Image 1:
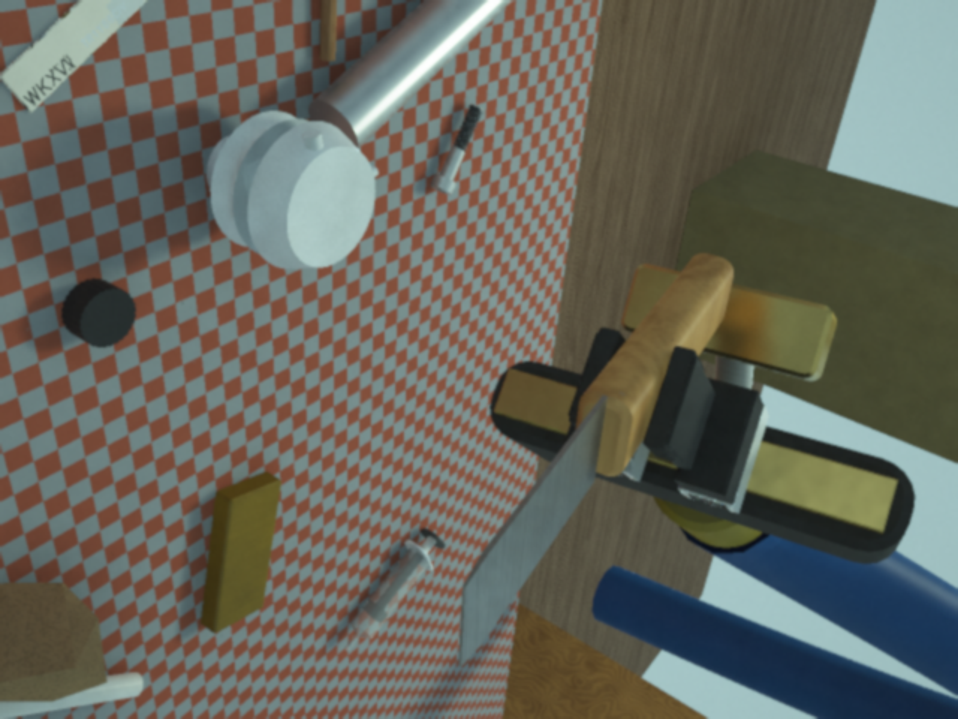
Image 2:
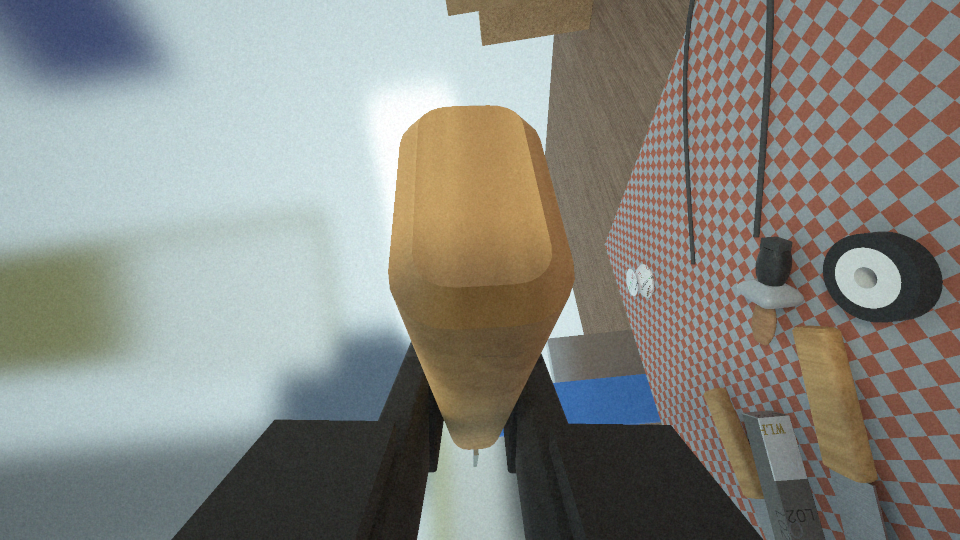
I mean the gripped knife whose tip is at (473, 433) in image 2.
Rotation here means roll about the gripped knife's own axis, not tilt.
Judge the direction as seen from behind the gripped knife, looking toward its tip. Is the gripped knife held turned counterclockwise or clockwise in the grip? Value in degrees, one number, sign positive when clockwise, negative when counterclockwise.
-4

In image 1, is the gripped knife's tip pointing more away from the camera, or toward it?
toward

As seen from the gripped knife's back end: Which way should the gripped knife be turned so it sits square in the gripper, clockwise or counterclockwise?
clockwise
